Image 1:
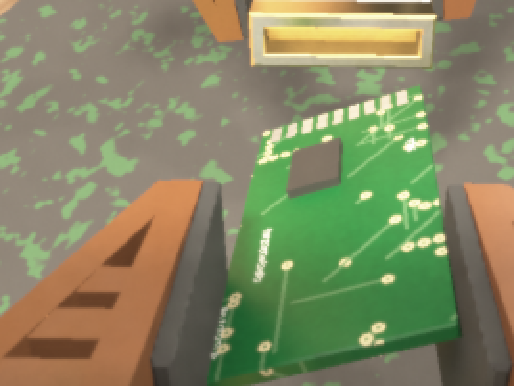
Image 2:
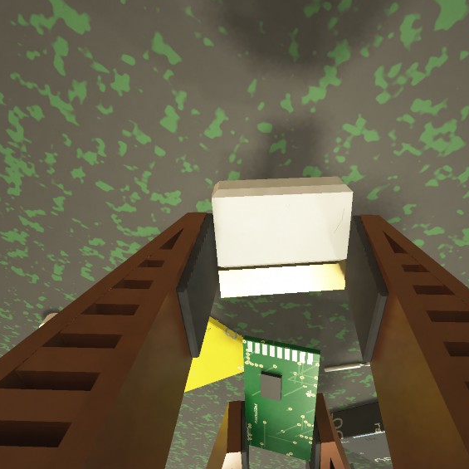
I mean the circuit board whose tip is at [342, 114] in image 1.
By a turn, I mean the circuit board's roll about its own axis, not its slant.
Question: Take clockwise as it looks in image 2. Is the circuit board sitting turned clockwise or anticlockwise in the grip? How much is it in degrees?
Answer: clockwise, 20 degrees
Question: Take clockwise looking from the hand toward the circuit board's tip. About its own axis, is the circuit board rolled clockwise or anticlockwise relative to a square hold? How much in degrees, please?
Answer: anticlockwise, 20 degrees
